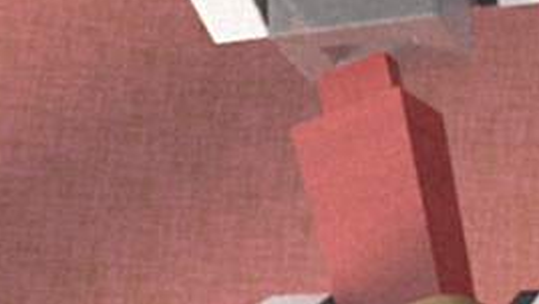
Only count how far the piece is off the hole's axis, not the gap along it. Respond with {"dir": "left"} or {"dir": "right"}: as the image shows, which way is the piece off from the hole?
{"dir": "left"}
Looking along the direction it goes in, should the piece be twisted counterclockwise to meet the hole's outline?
No.
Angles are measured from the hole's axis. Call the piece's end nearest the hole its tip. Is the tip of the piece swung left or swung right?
It's swung left.
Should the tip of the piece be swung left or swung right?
It should be swung right.
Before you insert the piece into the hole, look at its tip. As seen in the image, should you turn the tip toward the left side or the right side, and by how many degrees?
The right side, 9.6 degrees
